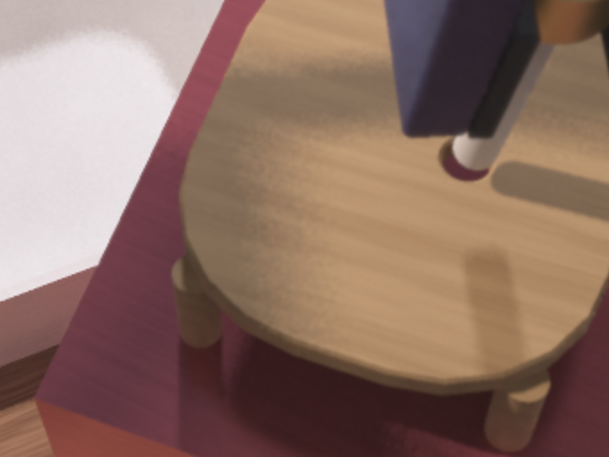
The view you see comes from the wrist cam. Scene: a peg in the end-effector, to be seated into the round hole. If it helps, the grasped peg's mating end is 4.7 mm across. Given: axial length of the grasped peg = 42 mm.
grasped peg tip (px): [475, 149]
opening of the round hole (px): [467, 158]
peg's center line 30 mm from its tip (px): [541, 11]
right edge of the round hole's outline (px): [492, 163]
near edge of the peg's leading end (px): [471, 169]
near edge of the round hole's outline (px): [463, 179]
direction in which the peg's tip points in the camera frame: [0.02, 0.42, 0.91]
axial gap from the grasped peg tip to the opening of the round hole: 5 mm
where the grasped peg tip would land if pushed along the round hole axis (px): [470, 173]

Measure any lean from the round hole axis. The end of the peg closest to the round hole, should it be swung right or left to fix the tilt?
It should be swung right.

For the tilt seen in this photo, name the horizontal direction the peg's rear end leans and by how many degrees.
Right, 6°

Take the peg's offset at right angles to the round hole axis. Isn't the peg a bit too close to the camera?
Yes

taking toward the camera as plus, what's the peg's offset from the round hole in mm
+2 mm

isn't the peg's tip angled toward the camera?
no

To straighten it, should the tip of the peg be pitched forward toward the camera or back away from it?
The tip should be pitched forward toward the camera.
